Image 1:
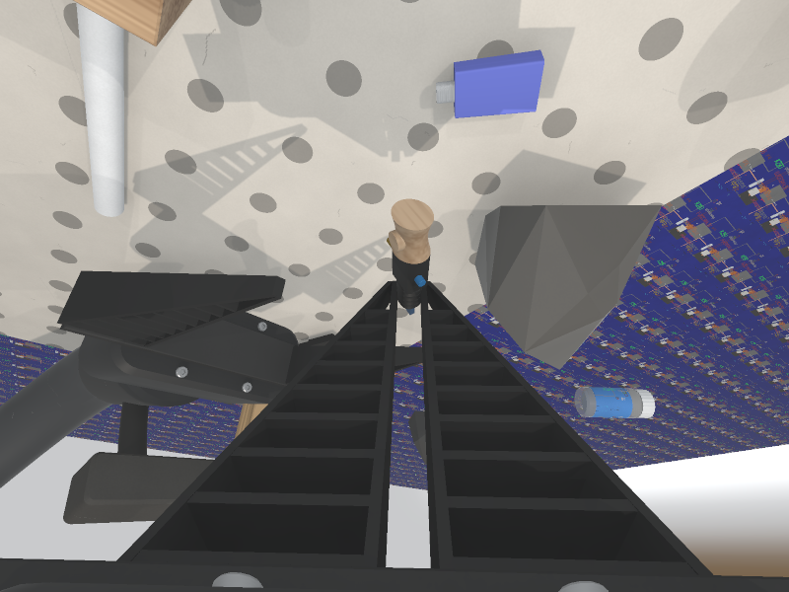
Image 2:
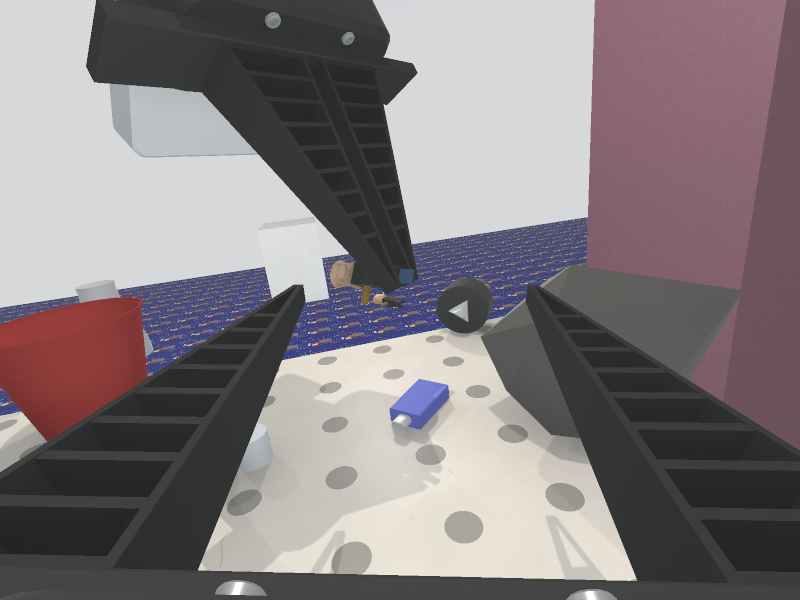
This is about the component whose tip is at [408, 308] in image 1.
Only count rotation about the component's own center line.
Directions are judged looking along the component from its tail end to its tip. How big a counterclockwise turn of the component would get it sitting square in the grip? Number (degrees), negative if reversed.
-30
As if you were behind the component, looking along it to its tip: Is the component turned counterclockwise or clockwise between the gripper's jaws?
Counterclockwise
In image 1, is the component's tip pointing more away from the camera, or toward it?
Away
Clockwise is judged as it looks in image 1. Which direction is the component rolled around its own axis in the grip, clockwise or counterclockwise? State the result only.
Counterclockwise
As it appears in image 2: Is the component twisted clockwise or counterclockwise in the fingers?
Clockwise
